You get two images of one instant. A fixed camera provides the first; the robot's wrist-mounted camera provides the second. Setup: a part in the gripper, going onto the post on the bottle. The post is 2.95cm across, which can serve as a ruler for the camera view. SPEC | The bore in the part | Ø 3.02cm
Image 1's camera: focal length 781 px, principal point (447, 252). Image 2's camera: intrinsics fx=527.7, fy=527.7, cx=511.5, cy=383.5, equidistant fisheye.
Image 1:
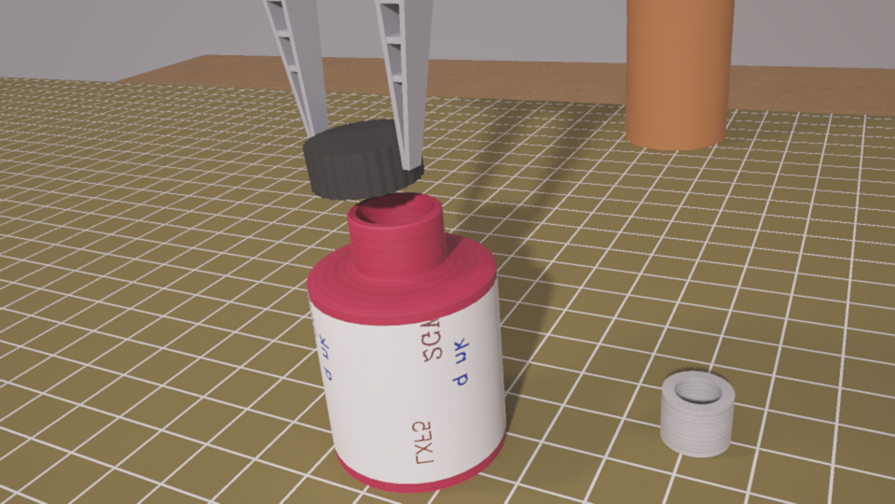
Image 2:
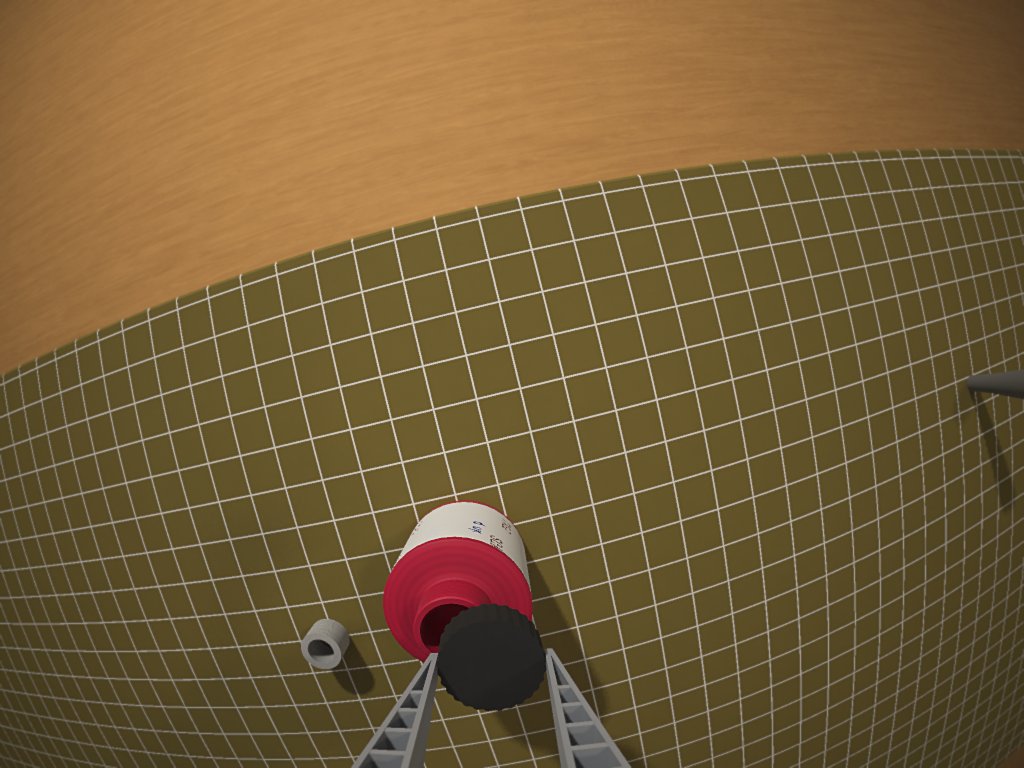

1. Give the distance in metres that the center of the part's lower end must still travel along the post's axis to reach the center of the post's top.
0.0064 m
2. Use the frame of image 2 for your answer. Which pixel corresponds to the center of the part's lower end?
(490, 648)
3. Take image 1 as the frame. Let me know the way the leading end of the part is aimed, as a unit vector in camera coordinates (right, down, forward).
[0.14, 0.90, 0.42]
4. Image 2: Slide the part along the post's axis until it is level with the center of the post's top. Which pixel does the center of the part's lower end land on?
(490, 640)
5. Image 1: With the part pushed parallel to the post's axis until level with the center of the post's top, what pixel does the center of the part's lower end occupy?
(370, 197)
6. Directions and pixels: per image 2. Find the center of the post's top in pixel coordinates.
(452, 632)
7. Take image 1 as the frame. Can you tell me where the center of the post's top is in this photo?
(394, 208)
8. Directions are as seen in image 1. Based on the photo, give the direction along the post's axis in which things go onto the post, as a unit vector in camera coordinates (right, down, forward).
[0.08, 0.90, 0.42]
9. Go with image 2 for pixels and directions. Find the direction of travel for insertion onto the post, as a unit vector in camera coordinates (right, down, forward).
[-0.03, -0.01, 1.00]
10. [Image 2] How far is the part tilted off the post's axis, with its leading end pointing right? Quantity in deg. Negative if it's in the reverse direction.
-2
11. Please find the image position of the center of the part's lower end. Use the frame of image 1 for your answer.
(368, 178)
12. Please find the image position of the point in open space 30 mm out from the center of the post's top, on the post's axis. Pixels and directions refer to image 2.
(445, 675)
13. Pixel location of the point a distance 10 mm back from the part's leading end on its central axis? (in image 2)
(491, 662)
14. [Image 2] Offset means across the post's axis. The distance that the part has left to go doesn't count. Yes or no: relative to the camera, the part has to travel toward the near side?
Yes
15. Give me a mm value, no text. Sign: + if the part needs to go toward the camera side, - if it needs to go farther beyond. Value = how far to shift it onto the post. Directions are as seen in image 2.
1.6
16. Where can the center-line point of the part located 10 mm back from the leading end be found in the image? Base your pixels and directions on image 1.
(362, 148)
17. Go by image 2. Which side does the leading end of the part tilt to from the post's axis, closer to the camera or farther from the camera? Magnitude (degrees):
farther, 2 degrees
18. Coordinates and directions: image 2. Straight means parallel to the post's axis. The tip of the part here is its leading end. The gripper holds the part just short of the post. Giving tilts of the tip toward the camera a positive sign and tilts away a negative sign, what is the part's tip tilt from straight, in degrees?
-2°
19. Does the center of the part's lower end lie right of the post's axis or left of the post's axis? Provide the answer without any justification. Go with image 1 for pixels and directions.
left
